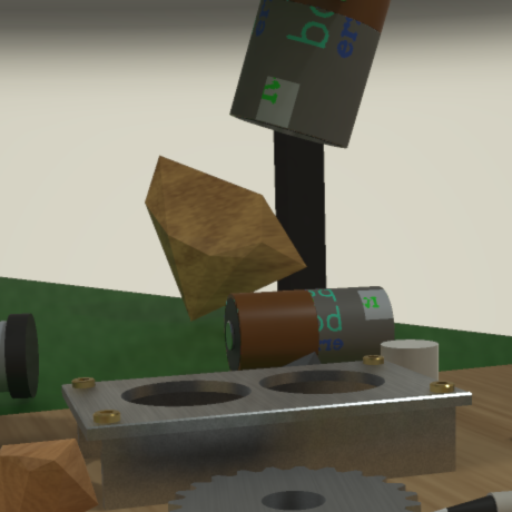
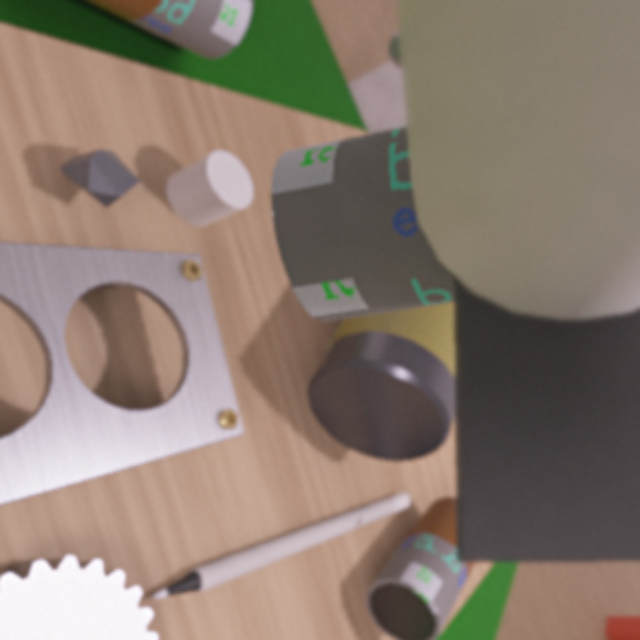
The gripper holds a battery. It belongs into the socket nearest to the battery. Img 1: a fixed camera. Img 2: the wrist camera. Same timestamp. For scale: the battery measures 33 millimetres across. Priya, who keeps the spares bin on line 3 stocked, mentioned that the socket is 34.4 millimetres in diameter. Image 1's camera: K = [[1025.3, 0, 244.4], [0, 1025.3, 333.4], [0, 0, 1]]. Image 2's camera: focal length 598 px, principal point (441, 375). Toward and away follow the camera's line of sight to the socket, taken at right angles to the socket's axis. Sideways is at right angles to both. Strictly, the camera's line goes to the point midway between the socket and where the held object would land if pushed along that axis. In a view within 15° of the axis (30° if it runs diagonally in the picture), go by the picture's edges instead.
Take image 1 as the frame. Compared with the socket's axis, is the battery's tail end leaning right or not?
yes

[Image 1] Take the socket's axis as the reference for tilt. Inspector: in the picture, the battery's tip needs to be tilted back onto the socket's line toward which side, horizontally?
Right

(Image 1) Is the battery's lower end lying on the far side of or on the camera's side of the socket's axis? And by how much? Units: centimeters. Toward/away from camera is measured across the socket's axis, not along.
far side, 0.50 cm

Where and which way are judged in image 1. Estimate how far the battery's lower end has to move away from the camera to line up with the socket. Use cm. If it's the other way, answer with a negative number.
-0.50

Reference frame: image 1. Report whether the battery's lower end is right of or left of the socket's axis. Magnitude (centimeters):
left, 0.77 cm

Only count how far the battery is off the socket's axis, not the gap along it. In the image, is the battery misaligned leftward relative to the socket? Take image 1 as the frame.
Yes
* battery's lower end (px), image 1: (287, 132)
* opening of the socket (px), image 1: (321, 381)
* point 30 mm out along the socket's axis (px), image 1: (319, 271)
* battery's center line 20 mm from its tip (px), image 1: (308, 58)
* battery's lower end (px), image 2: (310, 238)
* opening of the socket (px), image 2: (133, 346)
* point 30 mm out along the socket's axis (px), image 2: (212, 318)
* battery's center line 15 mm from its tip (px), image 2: (382, 225)
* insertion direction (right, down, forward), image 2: [-0.86, 0.20, 0.47]
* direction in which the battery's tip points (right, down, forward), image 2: [-0.97, 0.12, 0.19]
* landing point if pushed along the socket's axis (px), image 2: (105, 319)
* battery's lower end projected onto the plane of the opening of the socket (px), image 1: (293, 378)
